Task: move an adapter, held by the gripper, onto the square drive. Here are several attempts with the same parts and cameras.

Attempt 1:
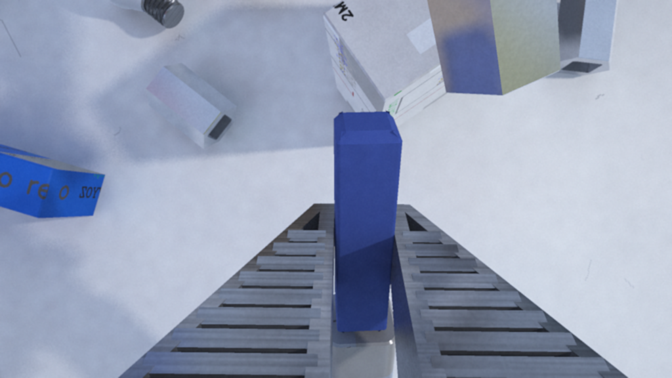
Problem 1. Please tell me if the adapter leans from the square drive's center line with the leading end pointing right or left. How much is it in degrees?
right, 17°
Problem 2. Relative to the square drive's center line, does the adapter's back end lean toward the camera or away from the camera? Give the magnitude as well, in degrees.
toward, 5°
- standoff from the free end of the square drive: 0.005 m

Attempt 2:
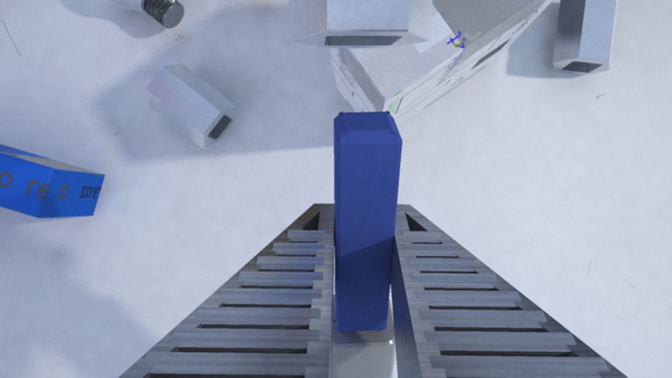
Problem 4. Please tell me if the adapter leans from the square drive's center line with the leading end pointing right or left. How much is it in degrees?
right, 1°
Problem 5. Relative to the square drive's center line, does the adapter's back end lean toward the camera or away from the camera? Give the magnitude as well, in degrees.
away, 22°
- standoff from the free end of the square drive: 0.015 m
